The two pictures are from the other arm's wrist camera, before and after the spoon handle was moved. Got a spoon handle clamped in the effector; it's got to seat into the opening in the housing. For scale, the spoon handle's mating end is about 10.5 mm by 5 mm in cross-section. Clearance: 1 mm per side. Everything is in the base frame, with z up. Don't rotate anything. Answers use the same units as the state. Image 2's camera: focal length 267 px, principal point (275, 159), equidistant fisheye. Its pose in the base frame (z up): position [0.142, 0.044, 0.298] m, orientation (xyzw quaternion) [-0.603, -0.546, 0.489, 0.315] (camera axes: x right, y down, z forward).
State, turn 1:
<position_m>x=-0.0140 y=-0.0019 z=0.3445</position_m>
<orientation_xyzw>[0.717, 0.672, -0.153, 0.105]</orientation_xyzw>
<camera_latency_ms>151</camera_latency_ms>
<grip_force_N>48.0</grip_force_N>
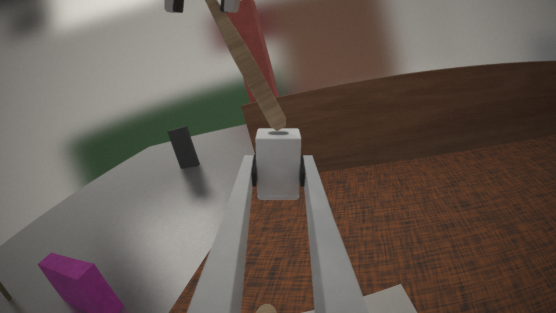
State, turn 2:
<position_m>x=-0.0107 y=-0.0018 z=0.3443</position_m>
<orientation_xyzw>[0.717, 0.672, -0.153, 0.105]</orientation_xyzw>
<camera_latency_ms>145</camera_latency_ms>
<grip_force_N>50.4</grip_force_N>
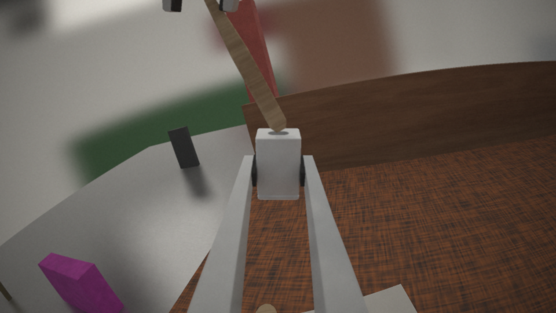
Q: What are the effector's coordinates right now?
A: x=-0.0107 y=-0.0018 z=0.3443
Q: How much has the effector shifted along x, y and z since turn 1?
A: x=0.0033 y=0.0001 z=-0.0002
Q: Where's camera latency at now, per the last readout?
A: 145 ms
